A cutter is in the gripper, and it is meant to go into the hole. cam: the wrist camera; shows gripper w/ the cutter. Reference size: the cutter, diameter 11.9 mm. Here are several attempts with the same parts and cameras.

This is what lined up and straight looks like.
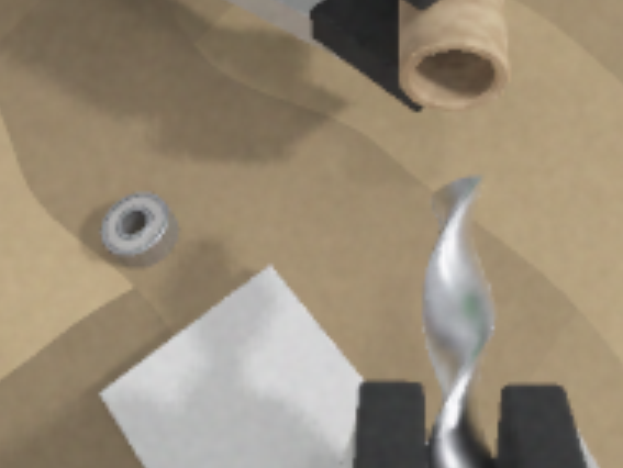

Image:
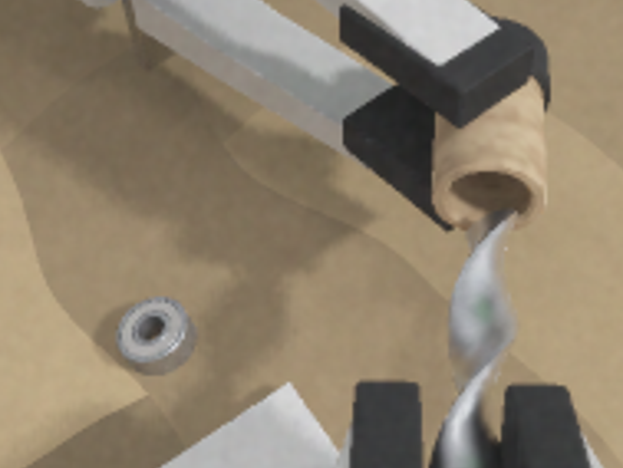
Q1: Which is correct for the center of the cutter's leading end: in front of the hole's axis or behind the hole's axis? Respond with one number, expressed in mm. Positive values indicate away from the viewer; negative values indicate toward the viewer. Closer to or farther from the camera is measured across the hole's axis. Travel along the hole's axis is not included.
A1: 4.3
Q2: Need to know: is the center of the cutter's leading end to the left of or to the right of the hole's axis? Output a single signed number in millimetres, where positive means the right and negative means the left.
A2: 0.6
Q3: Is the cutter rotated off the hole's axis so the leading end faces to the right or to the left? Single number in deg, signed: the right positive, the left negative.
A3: 3
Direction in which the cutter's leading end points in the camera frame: [0.14, -0.82, 0.55]

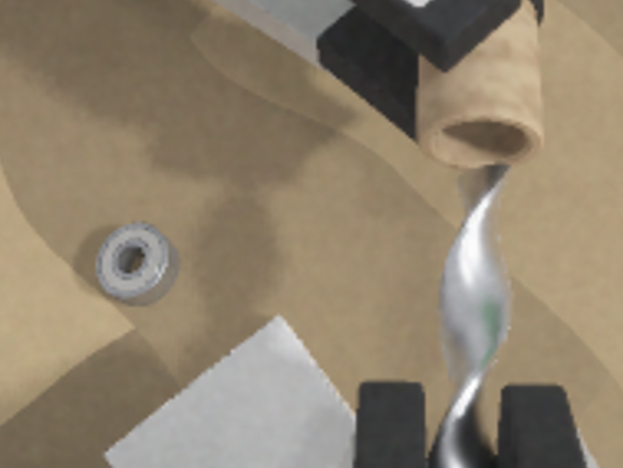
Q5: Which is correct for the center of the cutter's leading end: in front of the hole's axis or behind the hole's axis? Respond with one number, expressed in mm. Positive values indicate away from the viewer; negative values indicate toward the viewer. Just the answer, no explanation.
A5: 4.3
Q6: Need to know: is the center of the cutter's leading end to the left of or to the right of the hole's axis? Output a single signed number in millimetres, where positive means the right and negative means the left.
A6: 0.5
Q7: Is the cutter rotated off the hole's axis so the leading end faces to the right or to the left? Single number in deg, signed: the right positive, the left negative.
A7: 4
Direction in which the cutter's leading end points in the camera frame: [0.10, -0.97, 0.22]

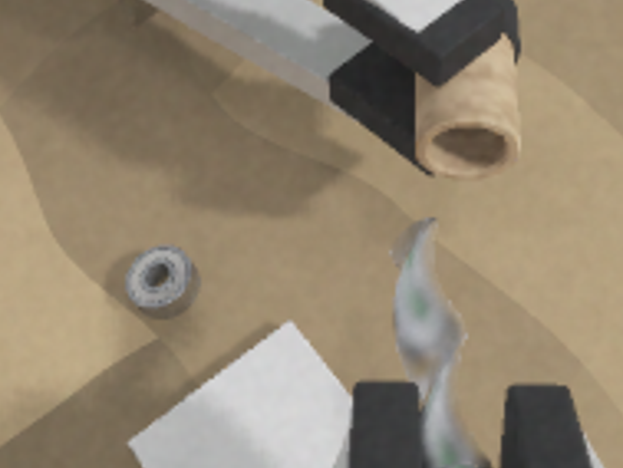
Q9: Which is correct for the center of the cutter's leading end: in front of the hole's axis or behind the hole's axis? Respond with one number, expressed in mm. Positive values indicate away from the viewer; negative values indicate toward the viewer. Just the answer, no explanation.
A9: -2.1
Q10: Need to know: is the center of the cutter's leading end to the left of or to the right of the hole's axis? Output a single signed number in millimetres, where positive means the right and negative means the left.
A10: -10.3
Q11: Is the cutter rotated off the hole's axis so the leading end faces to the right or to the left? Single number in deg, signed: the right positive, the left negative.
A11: -7
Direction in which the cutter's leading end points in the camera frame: [-0.09, -0.78, 0.63]

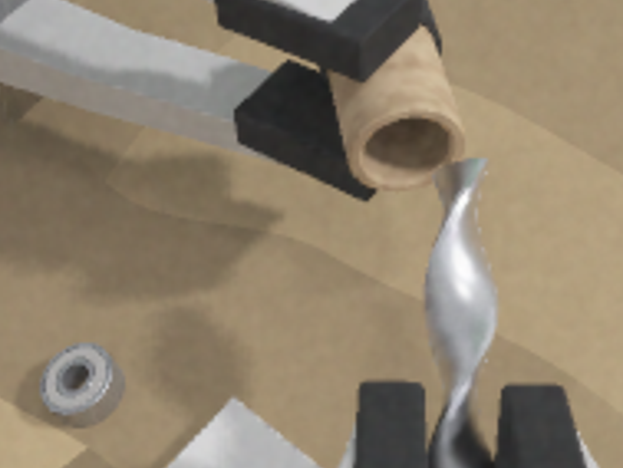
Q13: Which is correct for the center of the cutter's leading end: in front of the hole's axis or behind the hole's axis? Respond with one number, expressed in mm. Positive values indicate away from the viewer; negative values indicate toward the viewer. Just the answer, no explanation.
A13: -1.1
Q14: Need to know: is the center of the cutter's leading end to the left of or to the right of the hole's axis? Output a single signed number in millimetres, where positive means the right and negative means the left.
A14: 7.6
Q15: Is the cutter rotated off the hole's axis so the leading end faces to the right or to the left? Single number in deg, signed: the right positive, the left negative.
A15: 15
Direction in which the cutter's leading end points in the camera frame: [0.02, -0.98, 0.17]

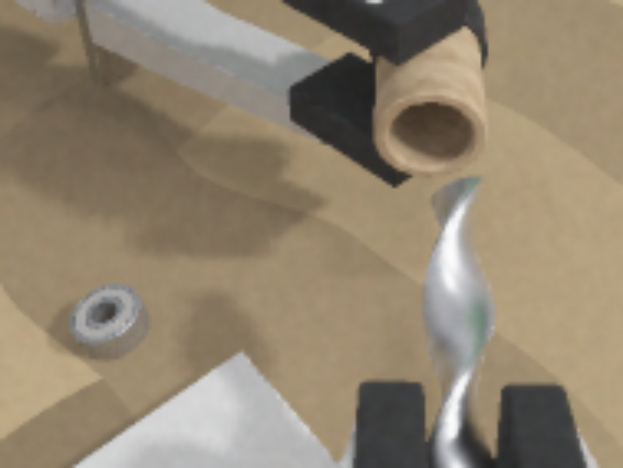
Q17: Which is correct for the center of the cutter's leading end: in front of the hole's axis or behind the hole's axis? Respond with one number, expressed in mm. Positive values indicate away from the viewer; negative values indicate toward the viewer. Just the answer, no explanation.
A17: 0.7
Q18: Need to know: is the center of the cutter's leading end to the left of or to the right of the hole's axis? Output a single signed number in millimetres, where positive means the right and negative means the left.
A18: 4.2
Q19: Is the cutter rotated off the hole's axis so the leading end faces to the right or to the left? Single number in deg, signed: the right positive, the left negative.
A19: 1
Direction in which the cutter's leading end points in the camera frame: [0.03, -0.93, 0.36]
